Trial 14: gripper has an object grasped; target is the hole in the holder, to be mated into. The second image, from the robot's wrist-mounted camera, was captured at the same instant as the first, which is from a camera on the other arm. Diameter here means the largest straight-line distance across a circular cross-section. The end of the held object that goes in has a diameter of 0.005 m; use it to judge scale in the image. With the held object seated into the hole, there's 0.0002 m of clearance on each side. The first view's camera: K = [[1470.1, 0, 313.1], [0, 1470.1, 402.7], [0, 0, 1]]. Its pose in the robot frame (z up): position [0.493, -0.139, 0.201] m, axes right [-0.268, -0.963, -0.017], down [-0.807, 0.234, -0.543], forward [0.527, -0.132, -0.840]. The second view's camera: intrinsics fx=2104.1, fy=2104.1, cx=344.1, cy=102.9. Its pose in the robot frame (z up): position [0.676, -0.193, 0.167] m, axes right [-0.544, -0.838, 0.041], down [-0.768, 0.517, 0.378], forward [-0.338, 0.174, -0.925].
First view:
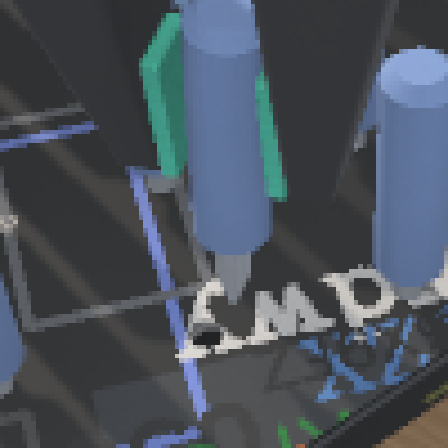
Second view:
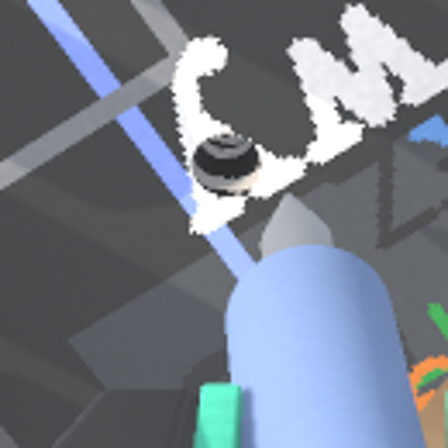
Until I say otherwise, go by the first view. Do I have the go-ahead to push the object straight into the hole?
Not yet. Tilt the object's tail end 3° left, pivoting on its tip. Shift the object 4.6 mm left and 1.0 mm away from the camera. Then slide it straight in.

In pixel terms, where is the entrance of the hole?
(206, 333)

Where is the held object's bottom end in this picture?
(233, 302)

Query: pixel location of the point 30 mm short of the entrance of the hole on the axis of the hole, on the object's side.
(188, 203)

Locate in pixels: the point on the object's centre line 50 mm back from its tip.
(228, 55)

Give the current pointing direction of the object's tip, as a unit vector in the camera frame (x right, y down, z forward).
[-0.03, 0.52, 0.85]

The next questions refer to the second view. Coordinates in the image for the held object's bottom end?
(288, 198)

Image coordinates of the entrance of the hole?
(226, 165)

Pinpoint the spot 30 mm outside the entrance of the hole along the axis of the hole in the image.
(221, 358)

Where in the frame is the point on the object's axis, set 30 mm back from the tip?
(325, 415)

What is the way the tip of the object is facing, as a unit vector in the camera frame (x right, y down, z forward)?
[-0.10, -0.39, 0.92]

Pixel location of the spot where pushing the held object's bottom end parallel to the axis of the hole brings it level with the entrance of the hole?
(287, 151)

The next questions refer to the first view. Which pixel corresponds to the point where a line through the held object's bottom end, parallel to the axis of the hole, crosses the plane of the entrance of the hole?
(237, 335)

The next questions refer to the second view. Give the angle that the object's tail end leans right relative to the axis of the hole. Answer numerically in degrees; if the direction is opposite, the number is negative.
3

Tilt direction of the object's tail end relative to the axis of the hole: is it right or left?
right
